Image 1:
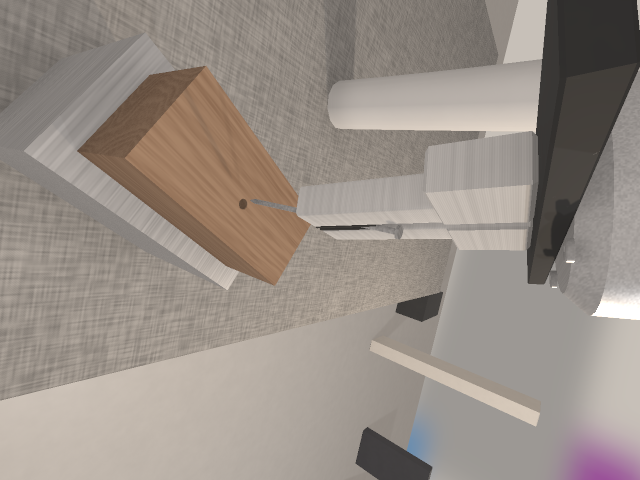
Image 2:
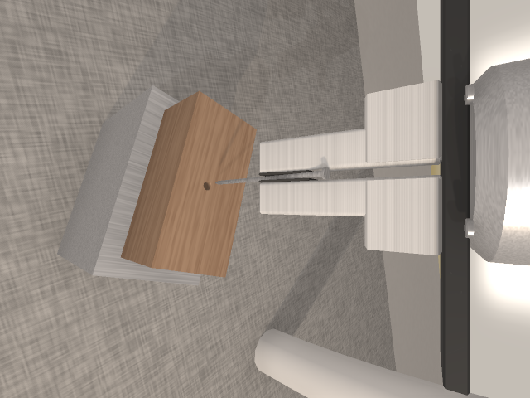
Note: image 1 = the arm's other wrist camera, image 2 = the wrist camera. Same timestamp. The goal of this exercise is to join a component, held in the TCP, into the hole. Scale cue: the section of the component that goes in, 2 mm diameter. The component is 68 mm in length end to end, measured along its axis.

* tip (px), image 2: (215, 182)
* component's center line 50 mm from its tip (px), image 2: (287, 176)
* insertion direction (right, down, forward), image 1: [-0.79, -0.22, 0.58]

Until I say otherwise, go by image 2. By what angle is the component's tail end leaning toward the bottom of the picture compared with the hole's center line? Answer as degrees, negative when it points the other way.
1

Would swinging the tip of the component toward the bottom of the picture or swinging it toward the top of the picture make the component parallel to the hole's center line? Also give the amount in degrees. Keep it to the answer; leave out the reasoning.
down, 1°
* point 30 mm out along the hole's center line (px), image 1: (294, 215)
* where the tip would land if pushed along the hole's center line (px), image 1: (243, 198)
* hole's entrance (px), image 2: (207, 185)
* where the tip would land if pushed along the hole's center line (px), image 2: (210, 183)
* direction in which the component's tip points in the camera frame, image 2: [-0.71, 0.00, 0.70]

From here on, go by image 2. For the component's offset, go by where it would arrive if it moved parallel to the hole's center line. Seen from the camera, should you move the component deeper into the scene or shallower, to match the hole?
Shallower

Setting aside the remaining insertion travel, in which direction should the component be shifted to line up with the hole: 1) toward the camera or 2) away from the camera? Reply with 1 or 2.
1
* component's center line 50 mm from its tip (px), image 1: (350, 221)
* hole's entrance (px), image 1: (243, 203)
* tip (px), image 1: (250, 200)

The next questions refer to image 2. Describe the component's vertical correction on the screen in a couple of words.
Move it down

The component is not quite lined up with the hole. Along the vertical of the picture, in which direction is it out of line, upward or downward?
Upward
